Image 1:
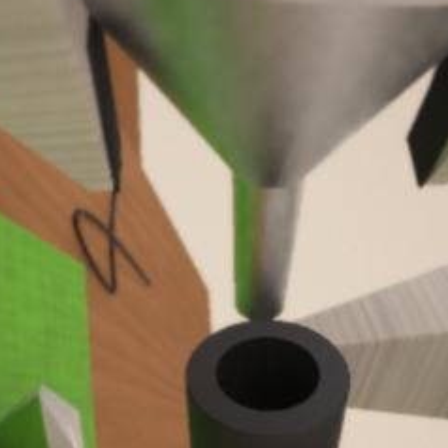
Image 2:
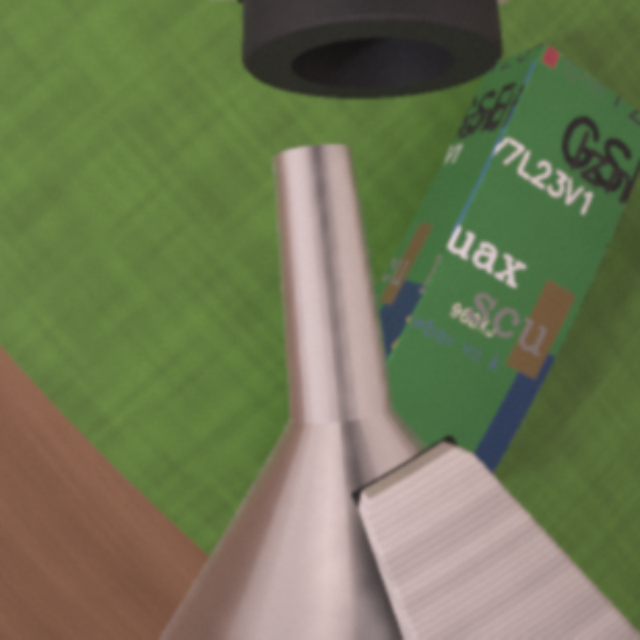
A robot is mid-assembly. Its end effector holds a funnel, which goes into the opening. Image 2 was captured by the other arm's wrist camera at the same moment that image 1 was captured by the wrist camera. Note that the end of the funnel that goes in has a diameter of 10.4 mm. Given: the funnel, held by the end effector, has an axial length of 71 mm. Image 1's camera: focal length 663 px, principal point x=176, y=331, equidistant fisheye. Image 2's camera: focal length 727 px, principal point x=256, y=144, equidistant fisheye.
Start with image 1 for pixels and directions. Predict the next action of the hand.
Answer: Swing the funnel's rear end 2.3° to the left and 5.6° away from the viewer, pivoting on its tip. Shift the funnel 6.4 mm toward the viewer. Then guide it straight in.
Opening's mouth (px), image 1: x=268, y=372
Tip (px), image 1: x=259, y=303
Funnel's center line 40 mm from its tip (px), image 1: x=274, y=80
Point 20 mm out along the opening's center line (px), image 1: x=272, y=276
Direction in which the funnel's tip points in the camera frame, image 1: [0.03, 0.67, 0.74]
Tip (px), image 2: x=312, y=154
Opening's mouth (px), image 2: x=373, y=65
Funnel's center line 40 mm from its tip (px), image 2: x=353, y=536
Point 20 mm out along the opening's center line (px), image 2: x=379, y=255
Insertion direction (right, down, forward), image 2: [0.00, -0.98, 0.20]
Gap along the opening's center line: 9.5 mm
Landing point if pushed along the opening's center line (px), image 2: x=310, y=66
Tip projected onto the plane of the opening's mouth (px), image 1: x=258, y=345
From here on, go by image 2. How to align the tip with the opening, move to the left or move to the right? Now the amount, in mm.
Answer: Right, 6.7 mm
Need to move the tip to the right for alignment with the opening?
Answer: Yes
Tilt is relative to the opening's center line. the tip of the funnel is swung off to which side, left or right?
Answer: left
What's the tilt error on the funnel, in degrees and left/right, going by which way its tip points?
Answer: 6.1° left
